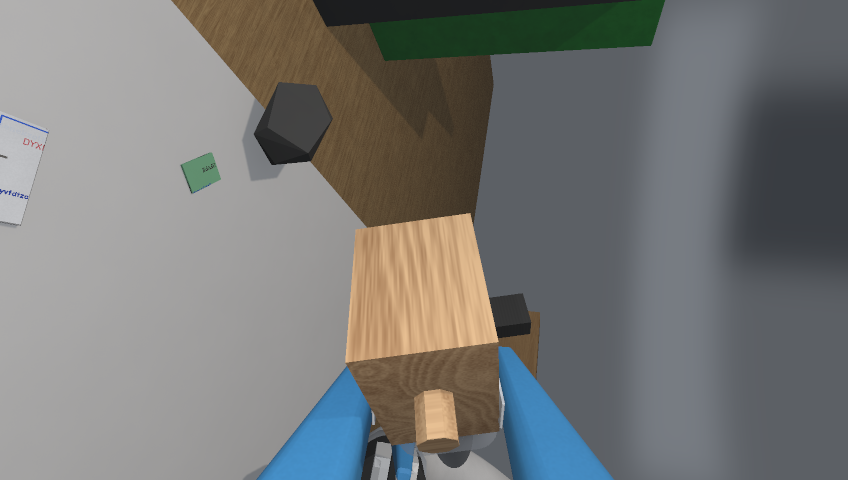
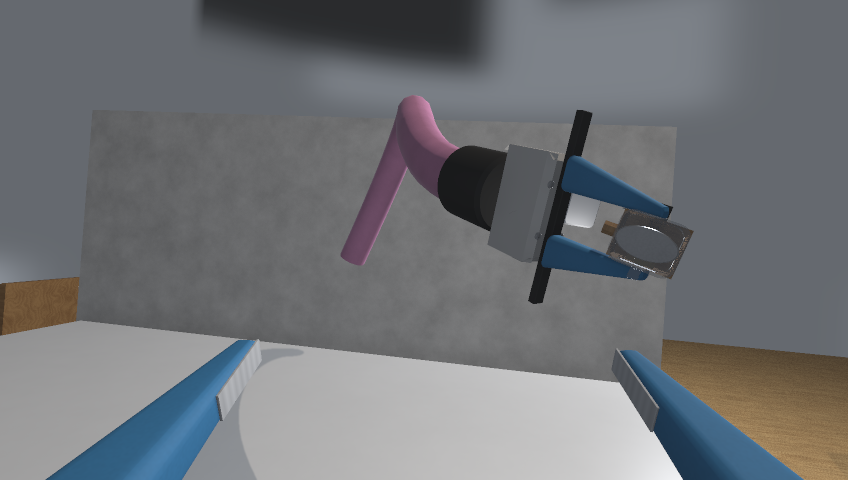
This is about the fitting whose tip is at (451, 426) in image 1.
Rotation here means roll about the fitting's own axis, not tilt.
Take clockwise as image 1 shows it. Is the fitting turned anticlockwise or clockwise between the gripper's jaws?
Anticlockwise
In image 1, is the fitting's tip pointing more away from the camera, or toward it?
Away
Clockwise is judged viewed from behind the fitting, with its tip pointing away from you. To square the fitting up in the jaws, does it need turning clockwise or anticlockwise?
Clockwise
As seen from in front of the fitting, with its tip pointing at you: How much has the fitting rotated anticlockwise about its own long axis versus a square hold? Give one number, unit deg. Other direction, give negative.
-6
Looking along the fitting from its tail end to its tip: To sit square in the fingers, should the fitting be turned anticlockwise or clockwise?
Clockwise
